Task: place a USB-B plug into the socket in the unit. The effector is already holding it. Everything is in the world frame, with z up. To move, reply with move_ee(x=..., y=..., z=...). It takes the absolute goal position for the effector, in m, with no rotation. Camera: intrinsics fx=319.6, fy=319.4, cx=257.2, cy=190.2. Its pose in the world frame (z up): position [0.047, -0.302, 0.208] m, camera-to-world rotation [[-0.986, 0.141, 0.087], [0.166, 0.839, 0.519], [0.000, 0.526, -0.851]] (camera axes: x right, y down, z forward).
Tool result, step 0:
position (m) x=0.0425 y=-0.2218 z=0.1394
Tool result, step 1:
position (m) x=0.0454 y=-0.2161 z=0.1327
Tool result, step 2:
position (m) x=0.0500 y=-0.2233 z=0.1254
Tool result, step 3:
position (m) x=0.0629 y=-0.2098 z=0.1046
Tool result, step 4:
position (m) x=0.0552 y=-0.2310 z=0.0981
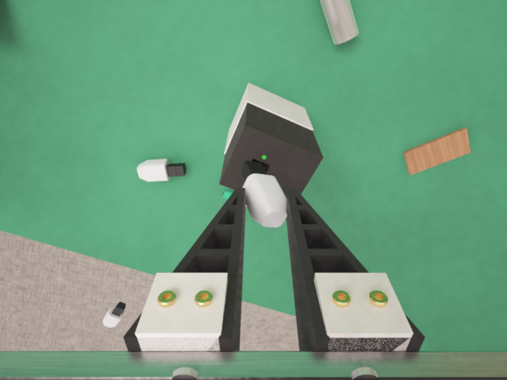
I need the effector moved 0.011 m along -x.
move_ee(x=0.0442, y=-0.2310, z=0.0981)
